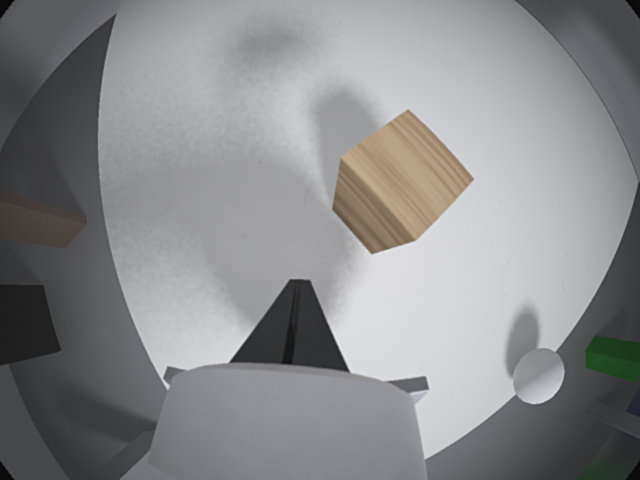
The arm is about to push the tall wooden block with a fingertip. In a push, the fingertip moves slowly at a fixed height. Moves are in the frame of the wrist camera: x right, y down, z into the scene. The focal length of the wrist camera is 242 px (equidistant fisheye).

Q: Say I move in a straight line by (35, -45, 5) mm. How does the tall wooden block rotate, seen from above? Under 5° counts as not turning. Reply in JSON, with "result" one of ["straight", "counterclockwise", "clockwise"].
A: {"result": "clockwise"}

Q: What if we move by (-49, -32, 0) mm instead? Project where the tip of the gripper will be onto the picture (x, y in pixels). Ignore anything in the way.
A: (205, 221)

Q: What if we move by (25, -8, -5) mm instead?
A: (353, 271)
